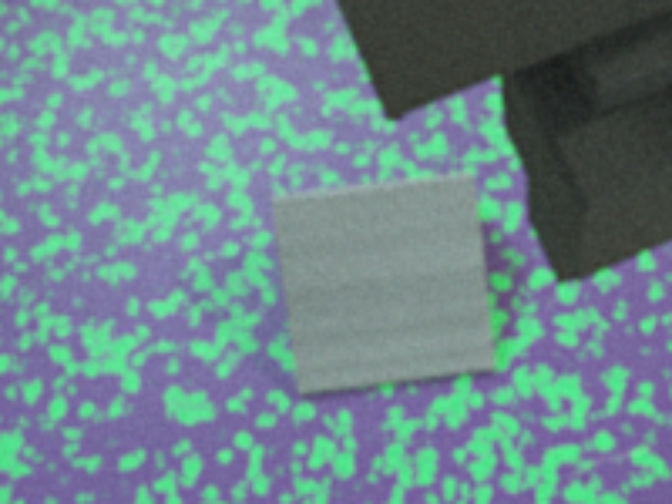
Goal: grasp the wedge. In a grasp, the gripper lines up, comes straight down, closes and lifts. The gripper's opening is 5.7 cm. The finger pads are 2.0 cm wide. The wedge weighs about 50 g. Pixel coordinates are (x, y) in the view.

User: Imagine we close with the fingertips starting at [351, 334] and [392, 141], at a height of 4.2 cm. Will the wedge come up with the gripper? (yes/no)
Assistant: no
